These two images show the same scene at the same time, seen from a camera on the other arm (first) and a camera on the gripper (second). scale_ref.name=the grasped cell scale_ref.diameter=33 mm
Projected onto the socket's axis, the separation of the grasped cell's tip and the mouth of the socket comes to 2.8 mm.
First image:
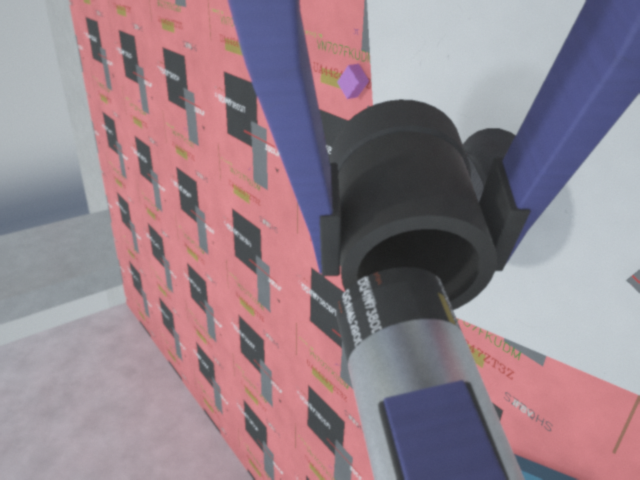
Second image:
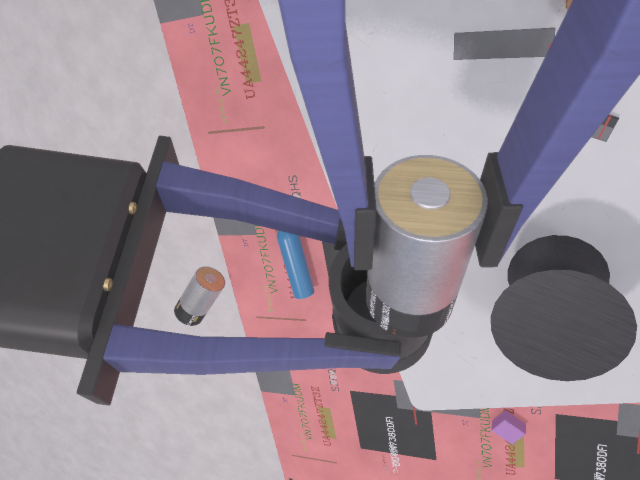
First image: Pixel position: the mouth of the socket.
[418, 273]
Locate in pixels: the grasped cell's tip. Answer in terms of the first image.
[389, 302]
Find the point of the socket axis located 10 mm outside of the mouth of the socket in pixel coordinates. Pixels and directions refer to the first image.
[423, 300]
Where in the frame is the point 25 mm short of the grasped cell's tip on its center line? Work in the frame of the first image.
[413, 376]
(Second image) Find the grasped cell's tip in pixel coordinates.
[409, 298]
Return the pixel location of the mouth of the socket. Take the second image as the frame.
[384, 280]
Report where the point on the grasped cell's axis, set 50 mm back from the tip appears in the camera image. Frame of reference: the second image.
[425, 218]
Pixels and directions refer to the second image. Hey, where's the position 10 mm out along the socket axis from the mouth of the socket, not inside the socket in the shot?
[385, 270]
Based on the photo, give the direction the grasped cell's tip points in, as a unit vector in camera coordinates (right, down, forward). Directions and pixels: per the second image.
[0.04, 0.58, 0.81]
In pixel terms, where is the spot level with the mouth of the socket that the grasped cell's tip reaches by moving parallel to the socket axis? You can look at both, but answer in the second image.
[408, 301]
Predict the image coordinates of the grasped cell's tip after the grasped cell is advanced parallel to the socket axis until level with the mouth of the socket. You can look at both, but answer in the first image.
[388, 295]
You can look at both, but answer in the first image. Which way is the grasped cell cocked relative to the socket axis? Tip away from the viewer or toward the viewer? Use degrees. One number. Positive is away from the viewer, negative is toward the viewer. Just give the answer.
-4
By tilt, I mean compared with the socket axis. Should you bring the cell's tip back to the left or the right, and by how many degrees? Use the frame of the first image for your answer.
The right, 8°
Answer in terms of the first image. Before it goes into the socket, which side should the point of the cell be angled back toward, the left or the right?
It should be angled back toward the right.
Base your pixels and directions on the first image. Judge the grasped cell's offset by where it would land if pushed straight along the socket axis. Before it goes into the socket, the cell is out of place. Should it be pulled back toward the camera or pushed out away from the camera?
Pulled back
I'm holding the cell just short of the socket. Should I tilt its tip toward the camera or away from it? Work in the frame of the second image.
Away from the camera.
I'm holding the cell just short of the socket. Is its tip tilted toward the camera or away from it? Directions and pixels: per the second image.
Toward the camera.
